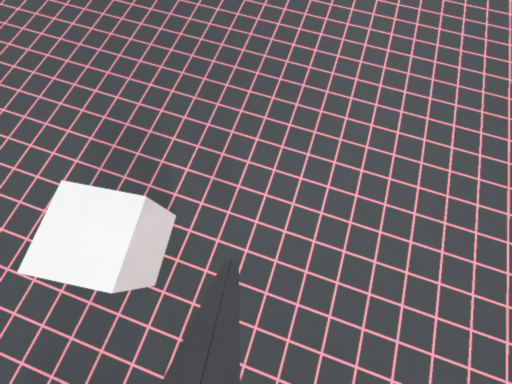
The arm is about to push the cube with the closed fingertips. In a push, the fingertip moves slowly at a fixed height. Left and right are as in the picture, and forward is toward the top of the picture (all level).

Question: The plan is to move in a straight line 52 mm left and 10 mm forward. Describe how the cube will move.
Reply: It slides along with almost no turn.

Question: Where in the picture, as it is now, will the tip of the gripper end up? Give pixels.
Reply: [127, 240]

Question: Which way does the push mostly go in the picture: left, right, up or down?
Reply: left

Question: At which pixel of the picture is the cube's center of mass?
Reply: [112, 238]

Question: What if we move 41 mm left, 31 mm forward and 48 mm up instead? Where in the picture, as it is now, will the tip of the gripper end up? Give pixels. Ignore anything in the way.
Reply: [94, 159]

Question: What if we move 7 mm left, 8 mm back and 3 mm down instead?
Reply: [216, 279]
